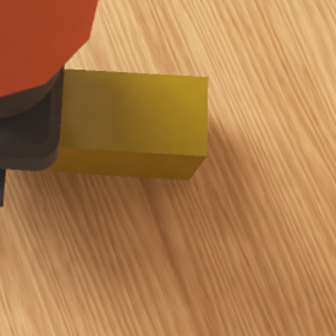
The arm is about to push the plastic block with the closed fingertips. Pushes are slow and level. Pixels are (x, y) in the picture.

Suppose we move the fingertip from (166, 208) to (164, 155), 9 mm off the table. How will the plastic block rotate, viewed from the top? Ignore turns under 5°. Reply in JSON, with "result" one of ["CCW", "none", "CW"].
{"result": "CCW"}

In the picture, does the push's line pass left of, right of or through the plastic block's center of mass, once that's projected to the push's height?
Right of it

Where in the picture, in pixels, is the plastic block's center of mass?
(125, 126)

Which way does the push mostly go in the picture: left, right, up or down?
up
